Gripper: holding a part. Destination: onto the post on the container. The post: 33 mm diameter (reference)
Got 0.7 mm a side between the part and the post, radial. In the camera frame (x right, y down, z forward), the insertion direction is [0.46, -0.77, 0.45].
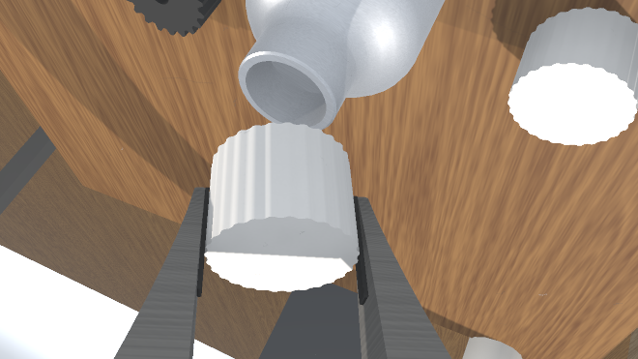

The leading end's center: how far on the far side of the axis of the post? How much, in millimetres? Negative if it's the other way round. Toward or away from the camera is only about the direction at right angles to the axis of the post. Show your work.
Leading end at (280, 169), post at (285, 95)
Gap along the axis ≈ 21.2 mm
Pushed straight on, it lands at (309, 117)
Its miss has a component of 5.7 px away from the camera
Scale that way ≈ 1.97 px/mm
Offset = 5.7 / 1.97 = 2.9 mm
So: 2.9

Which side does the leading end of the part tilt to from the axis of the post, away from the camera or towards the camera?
Away

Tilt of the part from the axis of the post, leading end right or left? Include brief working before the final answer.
Leading end at (280, 169)
20 mm back along its center line: (281, 227)
If it were straight, that would be at (248, 223)
The difference has a component of 29.1 px right
At about 3.68 px/mm, that's 29.1 / 3.68 = 7.9 mm
Its tail end leans asin(7.9 / 20) = 23° that way, so its leading end points left
So: Left
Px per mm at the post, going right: 3.3
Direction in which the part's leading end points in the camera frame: [0.02, -0.81, 0.59]
